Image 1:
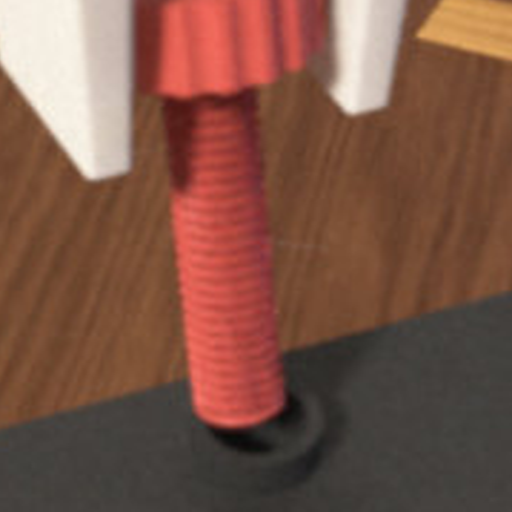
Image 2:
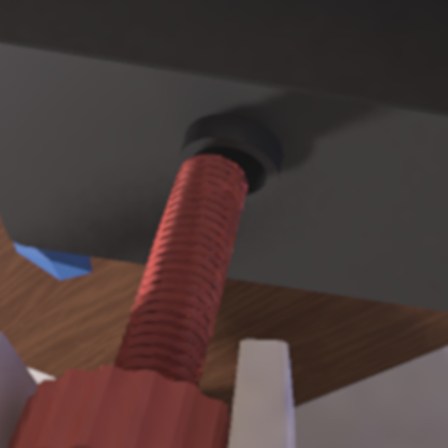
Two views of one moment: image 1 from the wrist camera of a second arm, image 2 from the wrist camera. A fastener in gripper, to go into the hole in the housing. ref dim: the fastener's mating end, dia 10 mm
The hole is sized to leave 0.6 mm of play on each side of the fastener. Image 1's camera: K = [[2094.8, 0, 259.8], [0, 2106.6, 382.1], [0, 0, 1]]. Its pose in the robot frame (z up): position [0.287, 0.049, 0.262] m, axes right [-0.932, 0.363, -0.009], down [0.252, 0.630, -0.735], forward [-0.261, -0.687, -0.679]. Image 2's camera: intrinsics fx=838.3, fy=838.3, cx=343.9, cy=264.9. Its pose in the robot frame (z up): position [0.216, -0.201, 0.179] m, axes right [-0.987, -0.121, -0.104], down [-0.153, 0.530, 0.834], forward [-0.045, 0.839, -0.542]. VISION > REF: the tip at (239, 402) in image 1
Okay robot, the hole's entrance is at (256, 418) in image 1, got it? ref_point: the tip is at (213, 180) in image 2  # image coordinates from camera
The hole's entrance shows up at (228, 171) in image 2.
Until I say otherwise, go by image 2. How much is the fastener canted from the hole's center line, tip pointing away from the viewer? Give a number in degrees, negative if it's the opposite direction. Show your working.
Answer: Tip at (213, 180)
30 mm back along its center line: (164, 348)
If it were straight, that would be at (166, 373)
The difference has a component of 19.6 px toward the viewer
At about 3.52 px/mm, that's 19.6 / 3.52 = 5.6 mm
Its tail end leans asin(5.6 / 30) = 11° that way, so its tip points away from the viewer
So: 11

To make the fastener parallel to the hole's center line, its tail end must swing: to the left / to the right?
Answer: Right

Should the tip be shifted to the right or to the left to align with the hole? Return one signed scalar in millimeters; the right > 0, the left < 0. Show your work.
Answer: Tip at (213, 180), hole at (228, 171)
Gap along the axis ≈ 2.4 mm
Pushed straight in, it lands at (216, 167)
Its miss has a component of 12.8 px to the left
Scale that way ≈ 7.11 px/mm
Offset = 12.8 / 7.11 = 1.8 mm
So: 1.8
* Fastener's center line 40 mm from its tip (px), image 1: (205, 58)
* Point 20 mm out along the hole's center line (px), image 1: (254, 276)
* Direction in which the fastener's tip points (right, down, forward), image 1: [0.08, 0.84, 0.54]
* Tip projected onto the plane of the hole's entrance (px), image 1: (239, 418)
